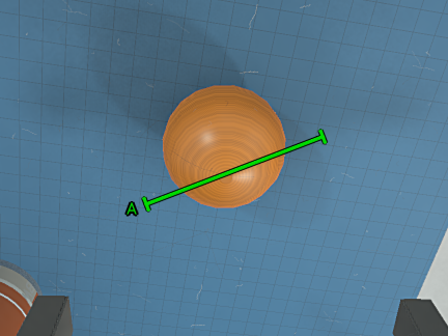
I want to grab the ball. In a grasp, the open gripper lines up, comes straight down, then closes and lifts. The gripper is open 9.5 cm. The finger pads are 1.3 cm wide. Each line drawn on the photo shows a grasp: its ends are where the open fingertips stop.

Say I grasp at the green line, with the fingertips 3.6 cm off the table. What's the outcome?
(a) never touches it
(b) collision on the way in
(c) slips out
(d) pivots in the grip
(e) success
e
